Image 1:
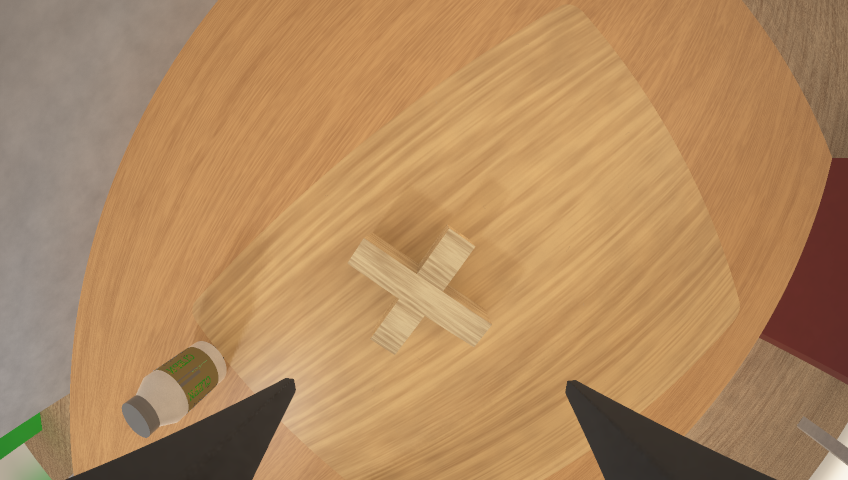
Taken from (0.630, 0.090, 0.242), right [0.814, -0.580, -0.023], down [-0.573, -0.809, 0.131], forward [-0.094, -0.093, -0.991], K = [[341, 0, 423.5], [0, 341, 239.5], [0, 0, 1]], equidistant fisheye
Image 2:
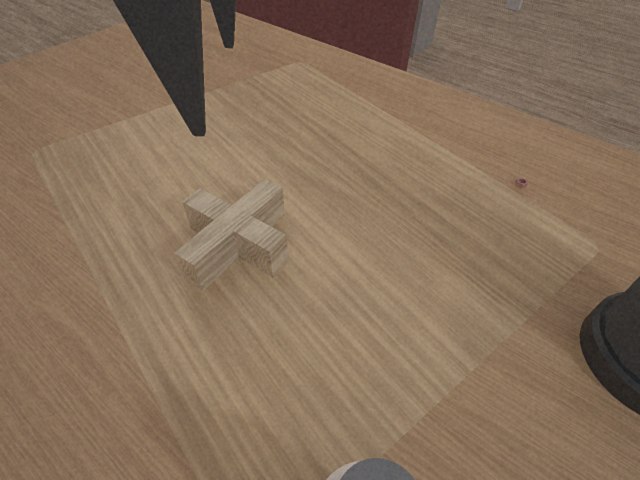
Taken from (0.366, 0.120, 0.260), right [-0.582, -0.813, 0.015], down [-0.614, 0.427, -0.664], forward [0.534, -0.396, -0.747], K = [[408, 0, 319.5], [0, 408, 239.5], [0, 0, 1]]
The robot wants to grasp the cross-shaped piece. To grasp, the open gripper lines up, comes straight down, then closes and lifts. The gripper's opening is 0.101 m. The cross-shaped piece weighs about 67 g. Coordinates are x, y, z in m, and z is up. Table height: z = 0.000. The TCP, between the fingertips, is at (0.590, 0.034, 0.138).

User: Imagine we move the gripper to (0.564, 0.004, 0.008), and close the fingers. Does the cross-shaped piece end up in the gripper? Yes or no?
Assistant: No

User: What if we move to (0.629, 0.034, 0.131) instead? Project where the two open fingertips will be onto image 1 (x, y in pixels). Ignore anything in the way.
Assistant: (377, 327) and (636, 318)

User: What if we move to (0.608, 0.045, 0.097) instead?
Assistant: (339, 304) and (556, 304)

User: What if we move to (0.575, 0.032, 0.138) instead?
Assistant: (274, 403) and (534, 412)

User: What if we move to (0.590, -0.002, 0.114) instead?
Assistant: (365, 414) and (578, 407)

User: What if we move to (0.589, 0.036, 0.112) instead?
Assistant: (312, 353) and (543, 355)

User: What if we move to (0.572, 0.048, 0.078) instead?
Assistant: (296, 323) and (484, 328)

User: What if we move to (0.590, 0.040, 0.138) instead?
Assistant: (284, 372) and (559, 376)
